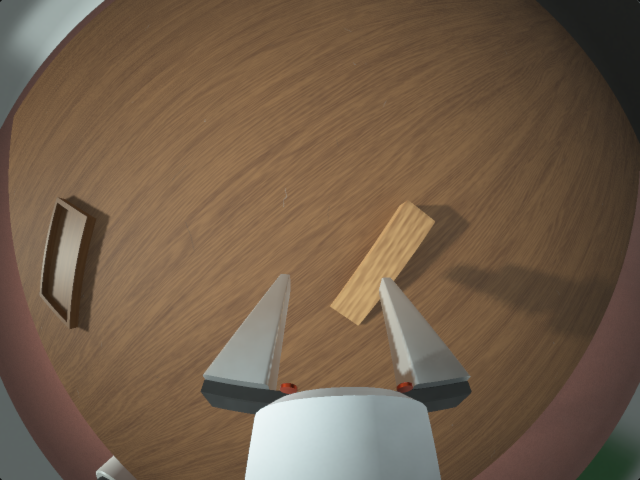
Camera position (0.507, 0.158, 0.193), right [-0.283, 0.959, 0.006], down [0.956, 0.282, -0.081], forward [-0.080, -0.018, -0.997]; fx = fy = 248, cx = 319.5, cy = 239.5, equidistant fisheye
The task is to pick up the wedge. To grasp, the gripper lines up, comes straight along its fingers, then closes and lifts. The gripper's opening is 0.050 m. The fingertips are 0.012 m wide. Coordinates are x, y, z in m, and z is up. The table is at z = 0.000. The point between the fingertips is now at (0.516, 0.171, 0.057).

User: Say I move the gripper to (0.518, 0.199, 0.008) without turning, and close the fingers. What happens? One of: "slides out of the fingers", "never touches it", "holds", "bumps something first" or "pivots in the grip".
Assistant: slides out of the fingers

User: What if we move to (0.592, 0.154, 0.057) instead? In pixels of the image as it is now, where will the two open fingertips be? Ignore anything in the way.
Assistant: (233, 386) and (314, 394)

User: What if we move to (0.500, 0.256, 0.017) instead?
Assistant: (413, 285) and (467, 284)
